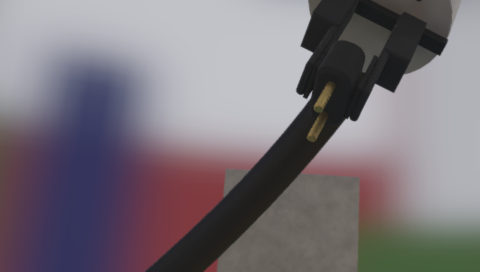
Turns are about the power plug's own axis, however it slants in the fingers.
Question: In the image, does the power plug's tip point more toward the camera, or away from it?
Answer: Toward
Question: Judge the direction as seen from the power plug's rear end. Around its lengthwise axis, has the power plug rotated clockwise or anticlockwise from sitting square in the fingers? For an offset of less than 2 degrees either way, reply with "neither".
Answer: Clockwise
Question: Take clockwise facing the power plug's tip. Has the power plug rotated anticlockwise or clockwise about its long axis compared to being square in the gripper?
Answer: Anticlockwise
